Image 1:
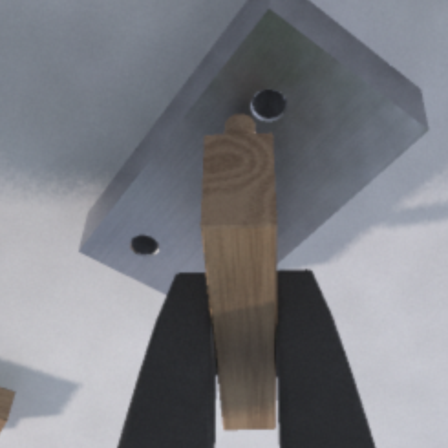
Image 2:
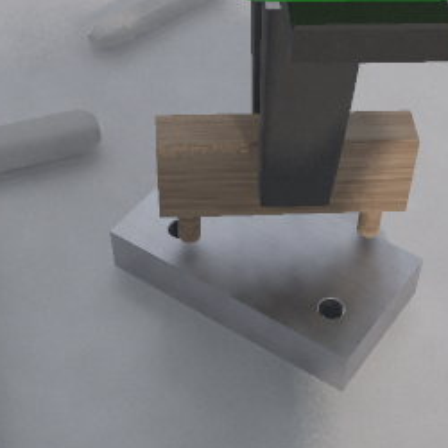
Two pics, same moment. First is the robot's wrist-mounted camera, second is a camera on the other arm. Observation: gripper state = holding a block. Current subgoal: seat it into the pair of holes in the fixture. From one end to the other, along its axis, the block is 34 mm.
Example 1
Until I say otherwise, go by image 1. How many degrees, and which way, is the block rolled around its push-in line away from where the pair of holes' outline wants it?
38° counterclockwise.
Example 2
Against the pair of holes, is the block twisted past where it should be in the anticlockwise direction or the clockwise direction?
anticlockwise
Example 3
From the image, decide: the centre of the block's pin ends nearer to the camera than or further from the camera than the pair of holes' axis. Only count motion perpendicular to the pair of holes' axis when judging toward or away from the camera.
further
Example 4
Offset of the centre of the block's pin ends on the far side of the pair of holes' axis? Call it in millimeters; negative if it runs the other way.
6.1
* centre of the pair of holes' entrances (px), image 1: [200, 183]
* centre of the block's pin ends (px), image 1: [243, 217]
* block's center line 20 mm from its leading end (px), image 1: [244, 289]
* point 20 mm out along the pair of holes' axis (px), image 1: [192, 253]
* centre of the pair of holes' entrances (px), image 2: [253, 267]
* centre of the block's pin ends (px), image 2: [279, 234]
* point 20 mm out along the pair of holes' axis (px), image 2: [255, 210]
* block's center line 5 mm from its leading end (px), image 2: [280, 219]
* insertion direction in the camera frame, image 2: [-0.03, 0.63, 0.77]
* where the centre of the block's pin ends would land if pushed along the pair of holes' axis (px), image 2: [278, 239]
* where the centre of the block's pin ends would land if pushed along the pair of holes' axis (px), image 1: [244, 210]
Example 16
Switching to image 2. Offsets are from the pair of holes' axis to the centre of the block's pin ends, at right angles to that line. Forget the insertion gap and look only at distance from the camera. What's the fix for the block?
Move it toward the camera.
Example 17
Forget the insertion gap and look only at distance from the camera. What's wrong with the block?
Too far from the camera.
